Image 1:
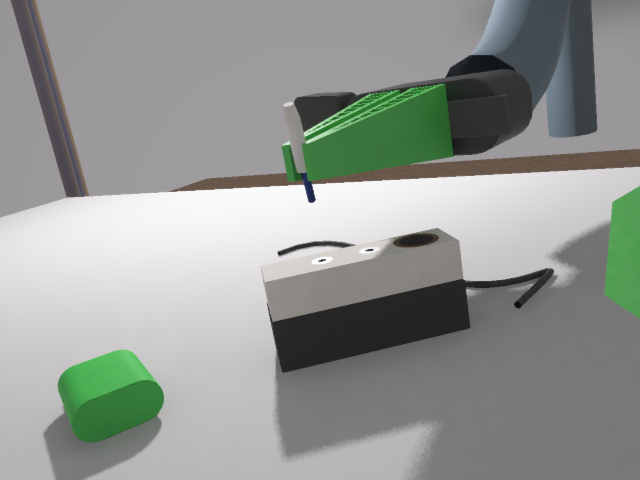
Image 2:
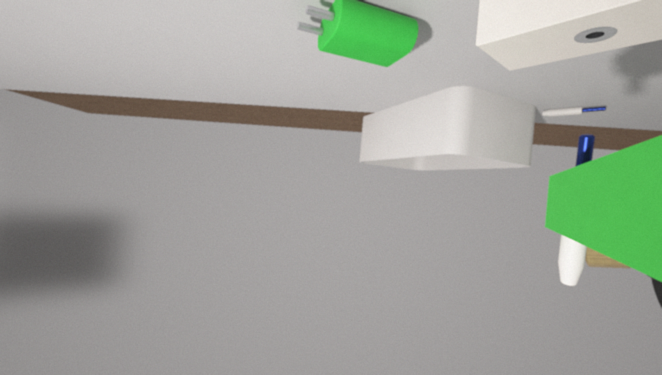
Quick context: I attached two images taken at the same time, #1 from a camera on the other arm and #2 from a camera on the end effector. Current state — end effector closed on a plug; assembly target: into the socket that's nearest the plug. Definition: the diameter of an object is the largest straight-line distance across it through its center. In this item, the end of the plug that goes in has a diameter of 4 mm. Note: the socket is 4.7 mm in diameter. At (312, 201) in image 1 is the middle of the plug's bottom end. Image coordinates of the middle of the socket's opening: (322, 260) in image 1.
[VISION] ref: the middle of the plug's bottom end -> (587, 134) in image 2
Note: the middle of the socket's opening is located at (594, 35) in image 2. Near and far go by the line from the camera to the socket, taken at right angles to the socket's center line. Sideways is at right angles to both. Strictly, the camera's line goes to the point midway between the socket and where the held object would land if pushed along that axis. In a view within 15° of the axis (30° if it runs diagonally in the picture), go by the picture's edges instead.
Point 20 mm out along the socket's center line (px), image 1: (315, 222)
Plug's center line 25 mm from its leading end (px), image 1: (301, 156)
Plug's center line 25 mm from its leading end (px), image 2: (577, 211)
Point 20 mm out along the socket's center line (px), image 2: (589, 100)
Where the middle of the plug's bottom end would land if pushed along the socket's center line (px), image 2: (595, 35)
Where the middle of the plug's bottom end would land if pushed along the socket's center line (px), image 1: (322, 260)
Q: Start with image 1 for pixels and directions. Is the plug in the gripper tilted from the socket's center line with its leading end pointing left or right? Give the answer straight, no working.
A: Right
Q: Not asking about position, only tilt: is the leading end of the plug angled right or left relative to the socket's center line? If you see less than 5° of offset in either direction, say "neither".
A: neither
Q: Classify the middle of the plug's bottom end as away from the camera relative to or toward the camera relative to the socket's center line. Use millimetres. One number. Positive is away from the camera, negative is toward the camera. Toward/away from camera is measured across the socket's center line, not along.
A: -0.2
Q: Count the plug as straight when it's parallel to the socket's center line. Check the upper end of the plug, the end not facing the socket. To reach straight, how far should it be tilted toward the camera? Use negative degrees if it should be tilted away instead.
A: -18°
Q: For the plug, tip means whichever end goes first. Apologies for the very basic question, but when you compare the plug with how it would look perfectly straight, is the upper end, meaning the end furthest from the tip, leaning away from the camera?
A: No
